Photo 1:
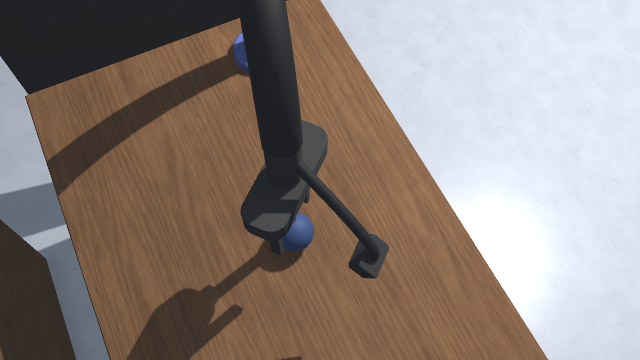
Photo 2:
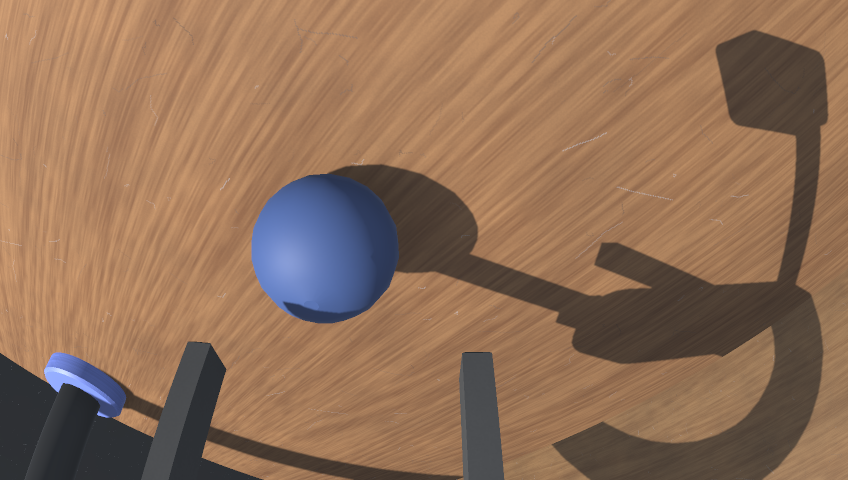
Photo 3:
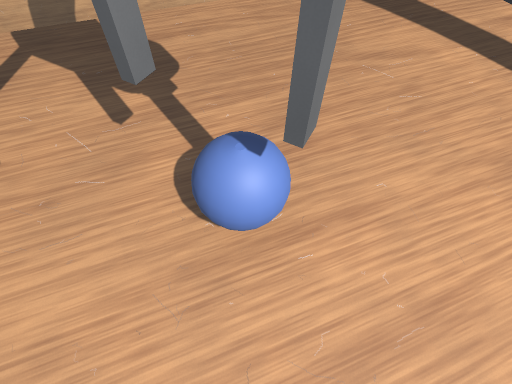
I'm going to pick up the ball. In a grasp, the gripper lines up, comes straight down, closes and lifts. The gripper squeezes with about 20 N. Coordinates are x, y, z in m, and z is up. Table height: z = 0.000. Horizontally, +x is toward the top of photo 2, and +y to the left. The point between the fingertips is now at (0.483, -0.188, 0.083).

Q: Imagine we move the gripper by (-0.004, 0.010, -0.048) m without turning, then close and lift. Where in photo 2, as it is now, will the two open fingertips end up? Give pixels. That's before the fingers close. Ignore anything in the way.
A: (236, 260) and (427, 262)

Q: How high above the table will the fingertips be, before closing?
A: 0.036 m

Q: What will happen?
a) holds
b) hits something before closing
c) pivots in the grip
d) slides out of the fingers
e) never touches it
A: a
